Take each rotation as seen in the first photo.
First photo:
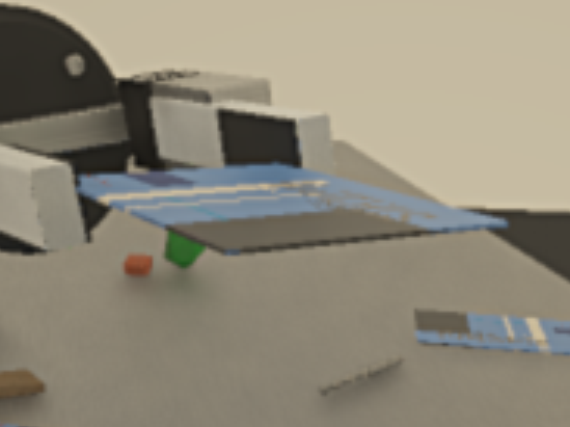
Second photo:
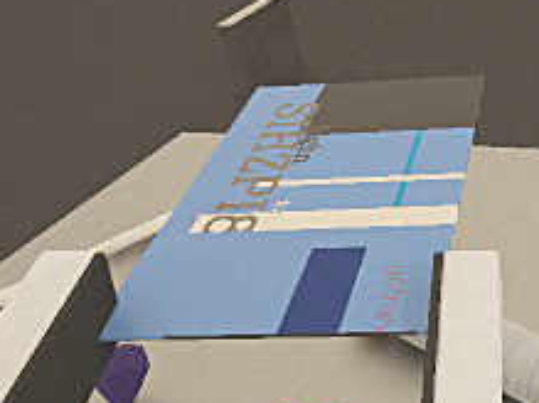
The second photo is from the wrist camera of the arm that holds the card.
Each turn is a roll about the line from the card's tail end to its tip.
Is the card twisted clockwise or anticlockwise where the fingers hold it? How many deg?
6 degrees clockwise
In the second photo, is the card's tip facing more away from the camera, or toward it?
away
